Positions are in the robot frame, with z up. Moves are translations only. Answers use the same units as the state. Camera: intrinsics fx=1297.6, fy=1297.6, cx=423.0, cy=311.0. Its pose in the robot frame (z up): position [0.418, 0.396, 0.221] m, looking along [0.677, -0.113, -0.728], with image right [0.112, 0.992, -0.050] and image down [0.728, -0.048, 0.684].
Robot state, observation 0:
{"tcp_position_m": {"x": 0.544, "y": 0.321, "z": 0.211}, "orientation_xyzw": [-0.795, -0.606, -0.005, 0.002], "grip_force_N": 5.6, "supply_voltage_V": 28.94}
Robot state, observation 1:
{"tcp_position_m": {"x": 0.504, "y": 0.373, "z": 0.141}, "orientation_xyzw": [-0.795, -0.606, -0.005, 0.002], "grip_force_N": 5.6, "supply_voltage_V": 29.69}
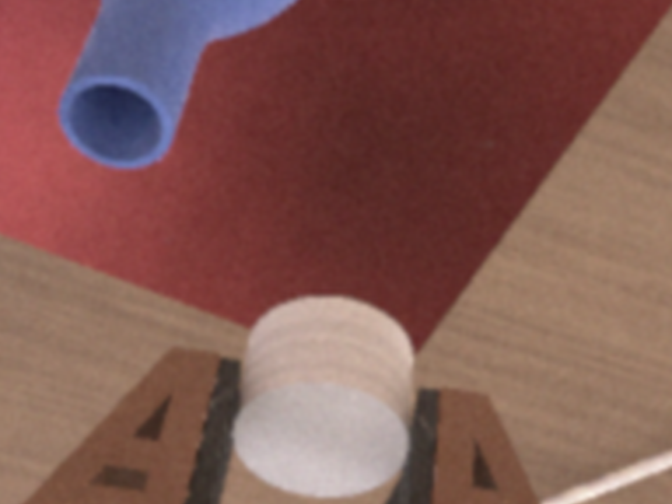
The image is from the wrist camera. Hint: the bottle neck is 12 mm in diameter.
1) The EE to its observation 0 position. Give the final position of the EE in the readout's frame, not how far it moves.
{"x": 0.544, "y": 0.321, "z": 0.211}
